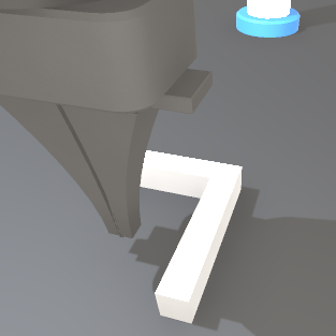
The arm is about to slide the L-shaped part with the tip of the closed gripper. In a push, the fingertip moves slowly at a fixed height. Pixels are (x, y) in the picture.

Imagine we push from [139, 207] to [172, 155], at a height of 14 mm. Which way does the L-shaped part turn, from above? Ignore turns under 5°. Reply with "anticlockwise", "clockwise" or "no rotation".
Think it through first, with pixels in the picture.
In the picture, it goes mostly up.
The center of mass is at [186, 202]. Projected to the push's height, it's at [185, 198].
The push's line passes left of the center of mass.
Pushing up, left of the center of mass, turns it clockwise.
Answer: clockwise
